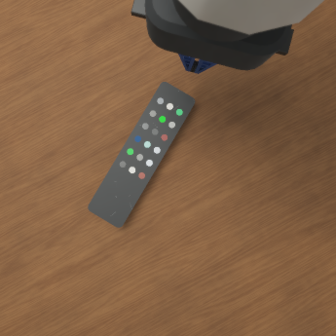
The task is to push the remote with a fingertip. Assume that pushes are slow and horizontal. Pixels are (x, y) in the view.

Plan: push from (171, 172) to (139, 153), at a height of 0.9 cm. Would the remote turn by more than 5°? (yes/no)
no

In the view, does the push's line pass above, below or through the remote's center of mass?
Through it
